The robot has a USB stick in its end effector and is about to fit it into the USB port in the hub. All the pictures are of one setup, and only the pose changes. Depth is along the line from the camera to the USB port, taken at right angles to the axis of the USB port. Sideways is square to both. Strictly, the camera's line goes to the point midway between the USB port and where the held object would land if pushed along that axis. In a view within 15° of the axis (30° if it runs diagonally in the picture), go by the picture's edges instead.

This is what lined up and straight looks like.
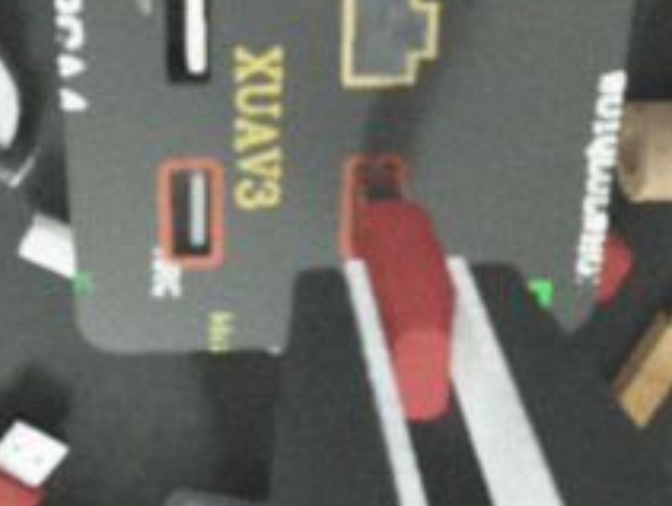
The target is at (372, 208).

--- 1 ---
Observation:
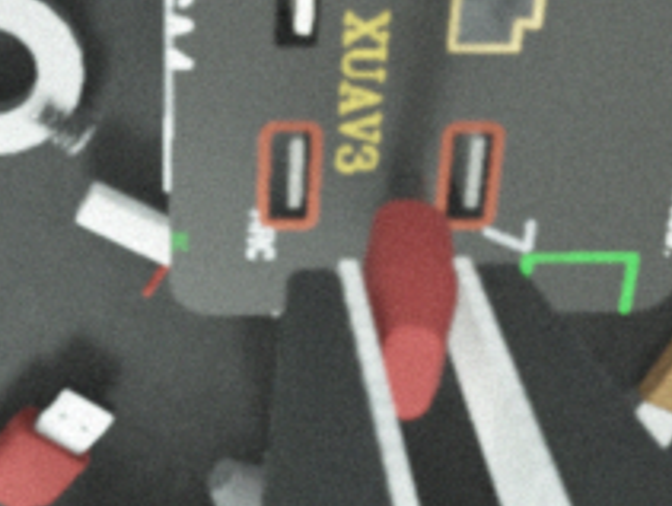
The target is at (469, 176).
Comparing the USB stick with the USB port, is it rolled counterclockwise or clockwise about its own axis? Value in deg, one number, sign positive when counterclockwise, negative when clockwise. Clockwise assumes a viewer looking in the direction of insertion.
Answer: -6
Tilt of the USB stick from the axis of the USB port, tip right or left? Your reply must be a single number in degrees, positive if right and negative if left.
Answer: 7
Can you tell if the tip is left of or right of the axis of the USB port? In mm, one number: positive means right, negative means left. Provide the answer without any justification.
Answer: -9.7
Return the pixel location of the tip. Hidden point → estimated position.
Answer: (399, 213)
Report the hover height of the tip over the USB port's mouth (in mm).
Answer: 2.4 mm

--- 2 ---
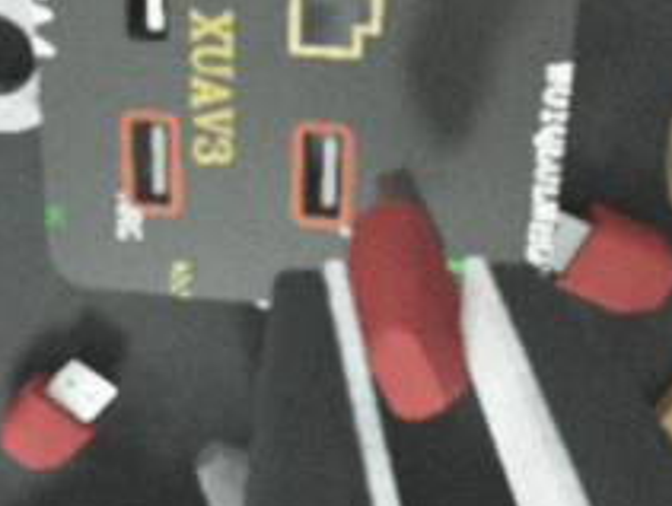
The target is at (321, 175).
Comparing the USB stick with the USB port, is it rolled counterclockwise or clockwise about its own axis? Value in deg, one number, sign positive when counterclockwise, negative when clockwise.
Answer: 26
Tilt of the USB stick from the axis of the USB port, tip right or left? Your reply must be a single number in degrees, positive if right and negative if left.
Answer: 0
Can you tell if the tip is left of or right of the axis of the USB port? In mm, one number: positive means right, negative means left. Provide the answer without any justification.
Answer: 11.5
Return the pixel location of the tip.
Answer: (410, 210)
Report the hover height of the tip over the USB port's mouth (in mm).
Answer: 6.0 mm

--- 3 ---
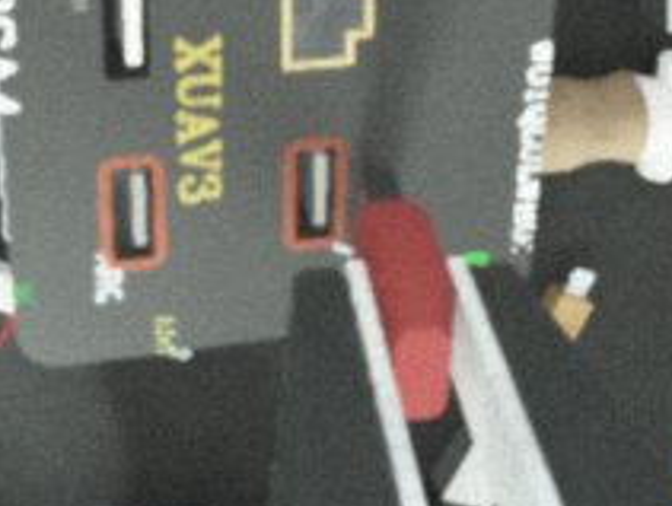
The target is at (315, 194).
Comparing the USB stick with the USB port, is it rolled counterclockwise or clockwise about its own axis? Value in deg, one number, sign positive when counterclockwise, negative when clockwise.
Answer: 0
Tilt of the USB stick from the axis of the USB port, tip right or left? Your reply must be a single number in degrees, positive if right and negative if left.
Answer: 8
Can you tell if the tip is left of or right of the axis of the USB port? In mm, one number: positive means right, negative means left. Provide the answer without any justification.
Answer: 5.2
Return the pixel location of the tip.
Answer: (373, 211)
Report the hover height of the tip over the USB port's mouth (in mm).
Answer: 1.5 mm

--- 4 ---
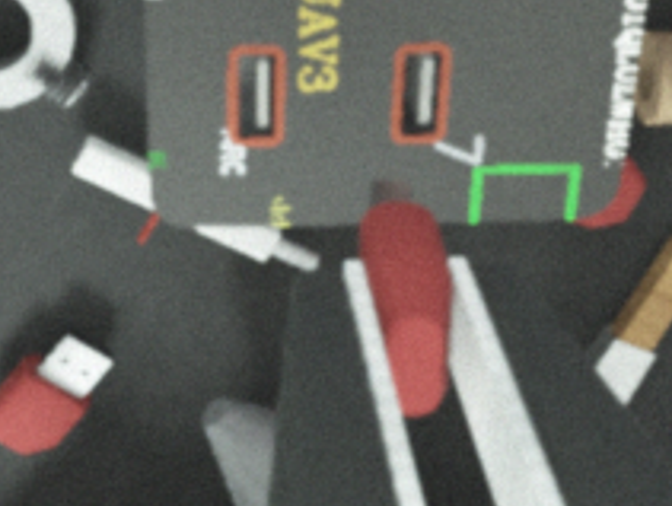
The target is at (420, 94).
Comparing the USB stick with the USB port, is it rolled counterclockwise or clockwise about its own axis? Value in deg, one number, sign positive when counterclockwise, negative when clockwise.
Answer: 0
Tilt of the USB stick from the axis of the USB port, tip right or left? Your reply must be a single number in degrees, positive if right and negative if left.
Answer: 3
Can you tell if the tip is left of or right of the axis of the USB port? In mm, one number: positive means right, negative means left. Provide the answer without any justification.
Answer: -9.8
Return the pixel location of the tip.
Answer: (387, 223)
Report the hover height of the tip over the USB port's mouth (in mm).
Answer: 19.5 mm
